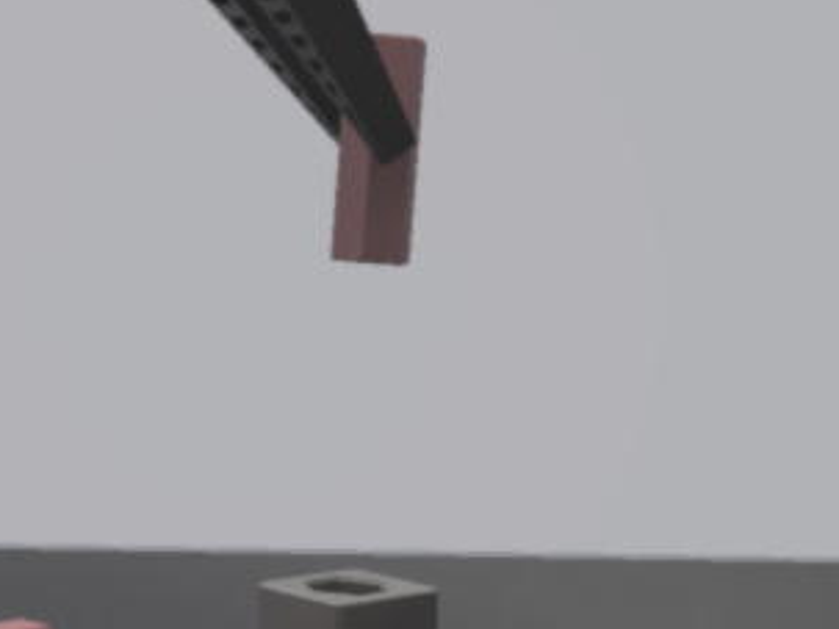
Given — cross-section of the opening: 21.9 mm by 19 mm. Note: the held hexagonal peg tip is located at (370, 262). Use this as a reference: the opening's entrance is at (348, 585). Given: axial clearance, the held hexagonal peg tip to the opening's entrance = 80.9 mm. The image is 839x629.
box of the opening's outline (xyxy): [307, 577, 389, 594]
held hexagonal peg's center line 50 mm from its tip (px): (385, 60)
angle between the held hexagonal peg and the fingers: 40°
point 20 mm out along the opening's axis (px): (351, 506)
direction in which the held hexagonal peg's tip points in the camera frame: [-0.07, 1.00, 0.05]
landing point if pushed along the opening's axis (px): (358, 584)
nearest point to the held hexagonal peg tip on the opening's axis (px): (359, 262)
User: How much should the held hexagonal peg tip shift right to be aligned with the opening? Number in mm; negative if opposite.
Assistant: -3
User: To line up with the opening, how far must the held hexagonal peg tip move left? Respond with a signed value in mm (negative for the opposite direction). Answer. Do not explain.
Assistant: 3
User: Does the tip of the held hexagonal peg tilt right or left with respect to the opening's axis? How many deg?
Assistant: left, 2°
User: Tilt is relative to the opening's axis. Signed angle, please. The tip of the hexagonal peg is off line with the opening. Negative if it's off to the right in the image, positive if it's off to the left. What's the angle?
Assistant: 2°
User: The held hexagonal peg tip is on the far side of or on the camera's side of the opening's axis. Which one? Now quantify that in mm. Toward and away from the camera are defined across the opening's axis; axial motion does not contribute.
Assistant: Unclear from this view: probably between 0 mm and 15 mm to the far side. A closer look or another angle would help.
